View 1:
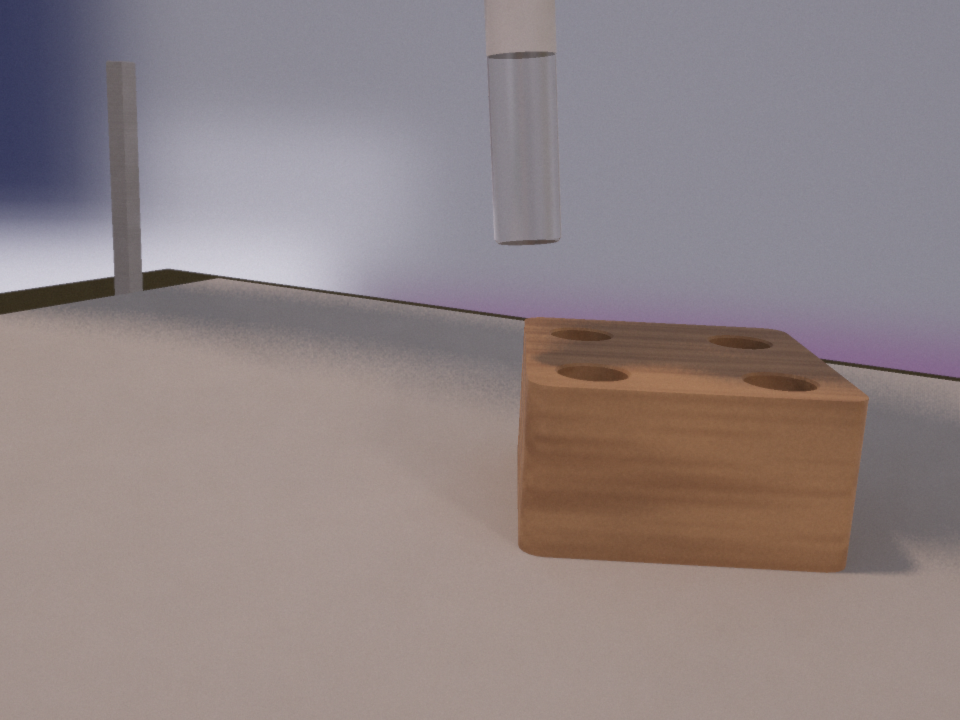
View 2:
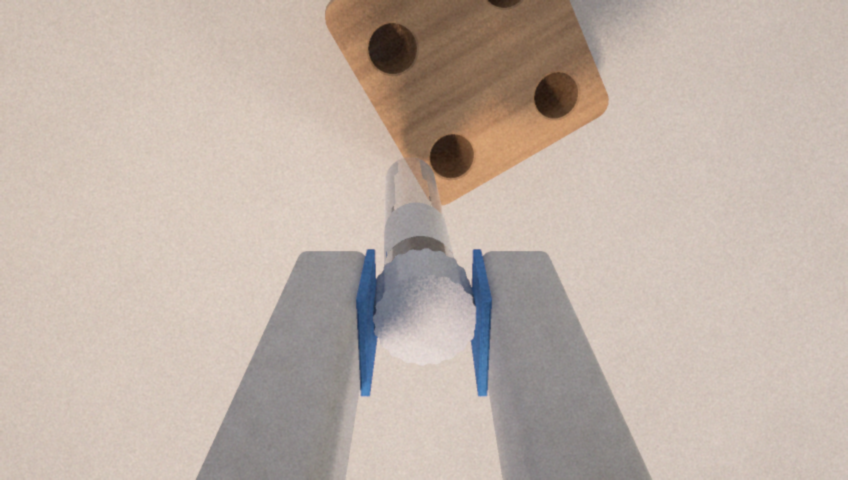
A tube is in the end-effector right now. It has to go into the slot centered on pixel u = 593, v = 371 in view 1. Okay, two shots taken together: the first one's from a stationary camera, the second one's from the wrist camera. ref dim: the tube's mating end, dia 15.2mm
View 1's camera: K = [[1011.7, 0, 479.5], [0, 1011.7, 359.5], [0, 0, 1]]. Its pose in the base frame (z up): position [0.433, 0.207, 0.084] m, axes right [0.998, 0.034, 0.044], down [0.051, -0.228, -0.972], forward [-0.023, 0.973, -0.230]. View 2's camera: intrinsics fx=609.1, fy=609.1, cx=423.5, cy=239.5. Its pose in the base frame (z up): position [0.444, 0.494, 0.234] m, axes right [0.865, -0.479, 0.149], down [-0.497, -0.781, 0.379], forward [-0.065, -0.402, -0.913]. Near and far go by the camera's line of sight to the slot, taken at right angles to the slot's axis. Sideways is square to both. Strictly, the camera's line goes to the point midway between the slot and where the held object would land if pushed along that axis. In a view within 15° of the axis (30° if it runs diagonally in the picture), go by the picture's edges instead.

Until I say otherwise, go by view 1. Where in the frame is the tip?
(528, 242)
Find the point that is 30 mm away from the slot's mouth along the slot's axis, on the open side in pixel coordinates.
(602, 237)
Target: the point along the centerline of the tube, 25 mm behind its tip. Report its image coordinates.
(524, 129)
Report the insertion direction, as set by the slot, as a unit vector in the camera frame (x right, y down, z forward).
[-0.04, 0.97, 0.23]
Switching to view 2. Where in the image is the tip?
(410, 180)
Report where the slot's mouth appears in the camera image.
(452, 156)
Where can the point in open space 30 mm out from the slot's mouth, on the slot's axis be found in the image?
(471, 182)
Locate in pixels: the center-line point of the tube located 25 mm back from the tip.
(413, 209)
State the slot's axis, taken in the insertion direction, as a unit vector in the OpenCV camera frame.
[-0.15, -0.38, 0.91]
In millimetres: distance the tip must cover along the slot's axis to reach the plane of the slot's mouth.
27.1 mm
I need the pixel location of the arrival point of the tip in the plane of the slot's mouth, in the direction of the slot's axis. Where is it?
(399, 157)
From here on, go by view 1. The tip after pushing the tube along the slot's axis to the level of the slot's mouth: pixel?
(521, 358)
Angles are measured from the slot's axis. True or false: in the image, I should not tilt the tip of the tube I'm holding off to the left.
False
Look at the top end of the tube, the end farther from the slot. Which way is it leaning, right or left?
Left
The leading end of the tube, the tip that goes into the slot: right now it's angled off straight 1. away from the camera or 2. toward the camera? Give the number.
2
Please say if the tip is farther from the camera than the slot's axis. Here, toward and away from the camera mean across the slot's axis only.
yes
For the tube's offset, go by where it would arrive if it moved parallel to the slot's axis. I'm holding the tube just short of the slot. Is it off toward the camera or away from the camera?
It's off away from the camera.
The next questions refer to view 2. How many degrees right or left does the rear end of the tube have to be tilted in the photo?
5.1° right.
